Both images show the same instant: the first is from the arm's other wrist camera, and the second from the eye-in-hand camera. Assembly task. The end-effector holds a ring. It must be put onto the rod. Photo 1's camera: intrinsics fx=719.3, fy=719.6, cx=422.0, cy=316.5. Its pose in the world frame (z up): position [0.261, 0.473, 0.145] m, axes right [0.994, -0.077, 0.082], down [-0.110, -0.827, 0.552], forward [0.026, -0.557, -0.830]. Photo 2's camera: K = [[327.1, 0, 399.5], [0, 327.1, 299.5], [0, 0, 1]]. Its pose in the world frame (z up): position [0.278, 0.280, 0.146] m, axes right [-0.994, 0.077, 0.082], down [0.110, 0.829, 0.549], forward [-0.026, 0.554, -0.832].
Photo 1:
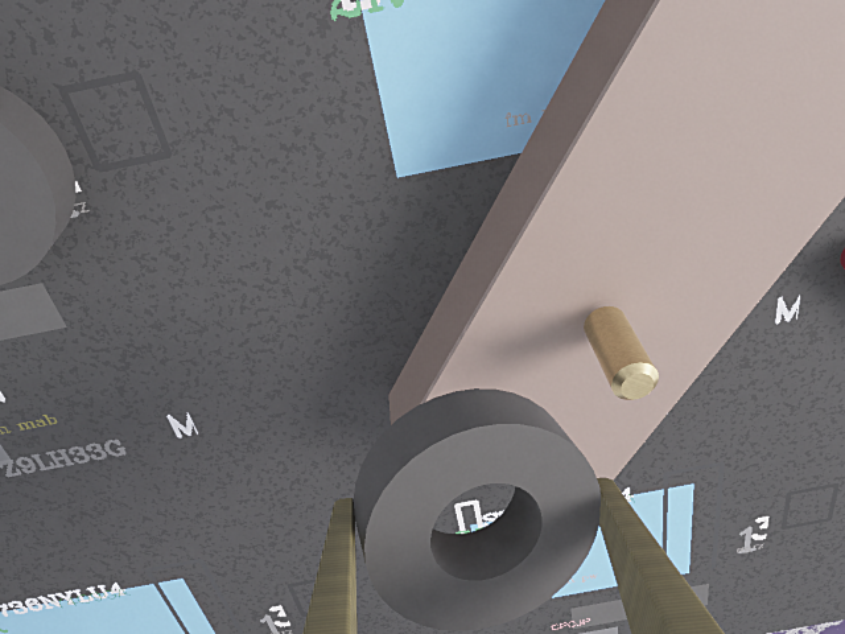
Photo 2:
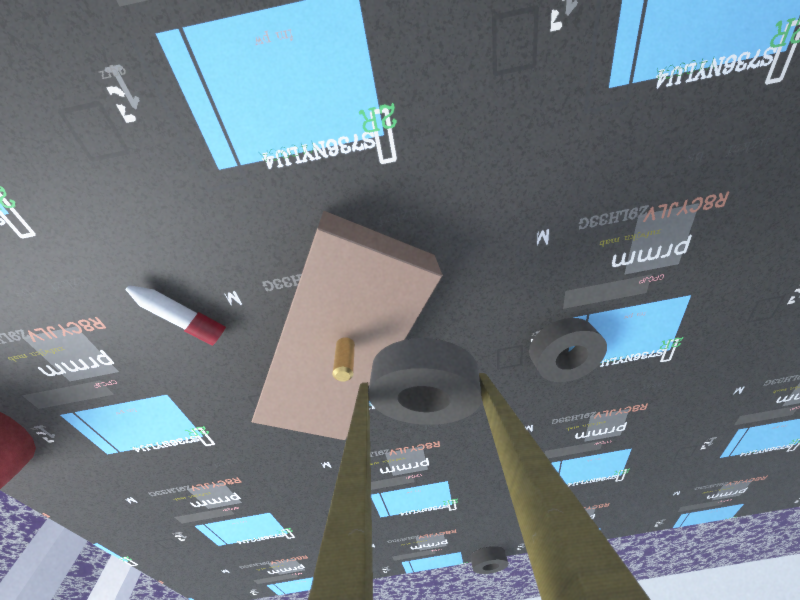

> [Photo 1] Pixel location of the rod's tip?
[637, 386]
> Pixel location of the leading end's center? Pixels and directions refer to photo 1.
[465, 489]
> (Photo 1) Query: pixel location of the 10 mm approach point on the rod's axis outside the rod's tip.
[656, 422]
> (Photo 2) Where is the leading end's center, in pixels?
[424, 370]
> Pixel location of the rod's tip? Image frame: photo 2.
[342, 376]
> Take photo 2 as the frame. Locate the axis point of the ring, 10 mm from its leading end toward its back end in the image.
[424, 393]
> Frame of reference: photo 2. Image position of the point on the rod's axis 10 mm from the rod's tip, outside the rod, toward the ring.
[341, 394]
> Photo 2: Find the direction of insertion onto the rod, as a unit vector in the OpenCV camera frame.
[-0.08, -0.55, 0.83]
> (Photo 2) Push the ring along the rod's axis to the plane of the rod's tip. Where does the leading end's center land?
[420, 350]
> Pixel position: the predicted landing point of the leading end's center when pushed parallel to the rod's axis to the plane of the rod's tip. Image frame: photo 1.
[457, 445]
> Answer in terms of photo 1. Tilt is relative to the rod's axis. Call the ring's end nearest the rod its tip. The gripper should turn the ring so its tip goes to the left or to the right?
So the tip goes to the right.
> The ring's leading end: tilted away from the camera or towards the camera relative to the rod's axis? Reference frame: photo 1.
Away
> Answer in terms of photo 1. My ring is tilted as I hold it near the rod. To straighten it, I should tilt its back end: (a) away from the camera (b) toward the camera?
a
